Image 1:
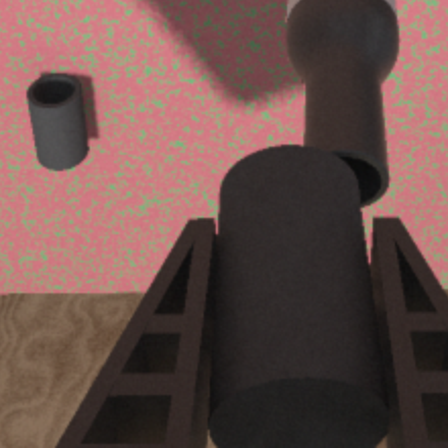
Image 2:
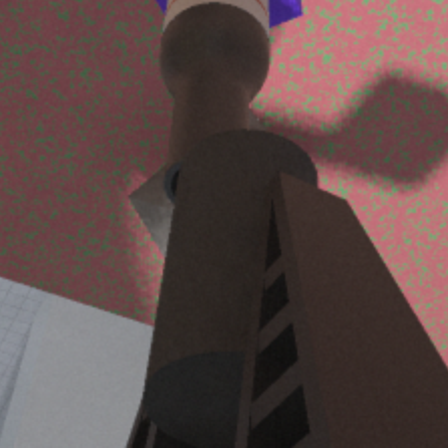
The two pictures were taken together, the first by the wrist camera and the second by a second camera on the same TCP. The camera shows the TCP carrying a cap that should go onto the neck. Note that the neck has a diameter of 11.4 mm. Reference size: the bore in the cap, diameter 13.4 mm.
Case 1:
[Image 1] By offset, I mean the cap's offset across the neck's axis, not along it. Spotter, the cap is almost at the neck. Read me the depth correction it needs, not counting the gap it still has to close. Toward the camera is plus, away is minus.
-2.3 mm
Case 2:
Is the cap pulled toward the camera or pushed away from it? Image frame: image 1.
pulled
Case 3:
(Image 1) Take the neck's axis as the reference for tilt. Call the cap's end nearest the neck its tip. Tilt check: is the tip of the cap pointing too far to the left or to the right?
left
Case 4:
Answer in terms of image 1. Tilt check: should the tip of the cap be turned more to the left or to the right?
right
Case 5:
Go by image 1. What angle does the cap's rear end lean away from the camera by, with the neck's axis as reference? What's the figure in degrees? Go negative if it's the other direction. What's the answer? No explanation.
1
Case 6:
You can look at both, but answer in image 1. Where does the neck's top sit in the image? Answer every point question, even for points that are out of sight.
[345, 182]
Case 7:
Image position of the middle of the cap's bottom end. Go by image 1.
[289, 192]
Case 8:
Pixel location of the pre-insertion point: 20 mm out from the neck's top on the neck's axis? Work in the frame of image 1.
[349, 324]
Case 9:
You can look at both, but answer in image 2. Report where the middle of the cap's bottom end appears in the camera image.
[248, 178]
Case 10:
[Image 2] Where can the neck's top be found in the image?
[206, 186]
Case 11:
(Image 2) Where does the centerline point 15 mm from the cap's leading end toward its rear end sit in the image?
[242, 283]
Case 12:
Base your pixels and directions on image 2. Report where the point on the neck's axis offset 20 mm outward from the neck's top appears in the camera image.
[197, 318]
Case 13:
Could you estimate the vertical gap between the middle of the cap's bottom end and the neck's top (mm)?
3.9 mm
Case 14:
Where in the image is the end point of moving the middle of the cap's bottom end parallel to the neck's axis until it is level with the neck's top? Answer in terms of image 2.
[248, 157]
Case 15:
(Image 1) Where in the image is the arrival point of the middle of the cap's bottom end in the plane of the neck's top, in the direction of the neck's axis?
[290, 168]
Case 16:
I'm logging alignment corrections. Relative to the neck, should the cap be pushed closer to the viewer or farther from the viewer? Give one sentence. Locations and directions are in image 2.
It should be pushed farther from the viewer.
